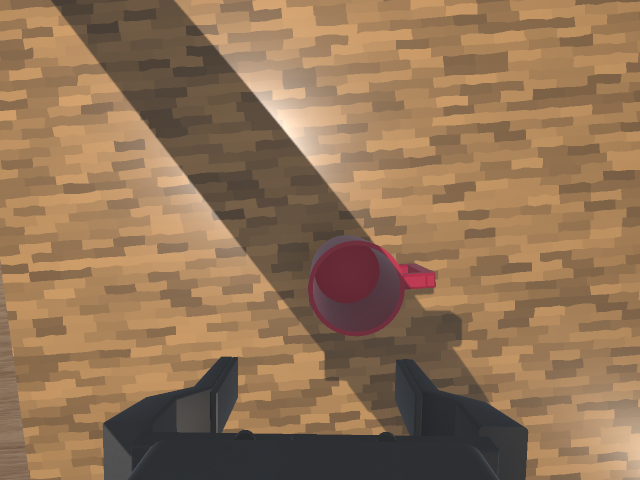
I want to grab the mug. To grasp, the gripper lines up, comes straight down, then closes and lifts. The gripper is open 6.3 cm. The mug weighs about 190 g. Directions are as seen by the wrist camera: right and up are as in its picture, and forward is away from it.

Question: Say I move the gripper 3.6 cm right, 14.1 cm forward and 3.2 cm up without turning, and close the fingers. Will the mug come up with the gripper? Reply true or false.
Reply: false

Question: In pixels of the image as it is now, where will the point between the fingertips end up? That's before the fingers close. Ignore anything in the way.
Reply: (361, 269)

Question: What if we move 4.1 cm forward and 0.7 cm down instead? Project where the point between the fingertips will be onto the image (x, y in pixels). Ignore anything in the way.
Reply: (317, 358)

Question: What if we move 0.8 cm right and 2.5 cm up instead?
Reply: (337, 315)

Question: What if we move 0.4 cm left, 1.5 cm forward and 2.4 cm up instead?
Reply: (308, 311)

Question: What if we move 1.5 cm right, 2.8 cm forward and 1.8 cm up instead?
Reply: (348, 317)

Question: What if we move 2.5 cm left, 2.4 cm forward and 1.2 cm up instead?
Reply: (264, 332)

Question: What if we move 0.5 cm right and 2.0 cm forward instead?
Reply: (327, 360)

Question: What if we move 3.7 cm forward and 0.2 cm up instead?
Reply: (317, 345)

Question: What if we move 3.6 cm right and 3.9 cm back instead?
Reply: (440, 436)
